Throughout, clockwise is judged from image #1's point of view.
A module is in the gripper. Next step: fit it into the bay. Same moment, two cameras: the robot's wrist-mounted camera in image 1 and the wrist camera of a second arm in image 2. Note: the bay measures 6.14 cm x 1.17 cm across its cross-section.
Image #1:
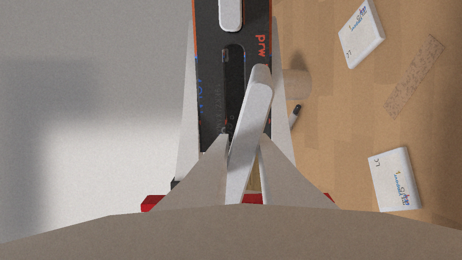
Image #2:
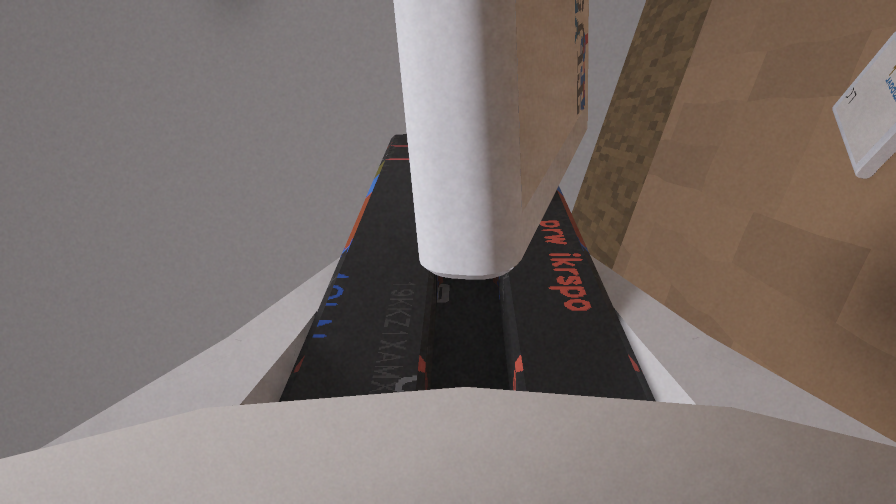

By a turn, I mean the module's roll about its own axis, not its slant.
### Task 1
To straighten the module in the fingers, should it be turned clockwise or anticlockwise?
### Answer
anticlockwise

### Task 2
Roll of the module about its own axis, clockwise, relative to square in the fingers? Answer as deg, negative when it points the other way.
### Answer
+16

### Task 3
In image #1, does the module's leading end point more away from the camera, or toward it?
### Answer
away
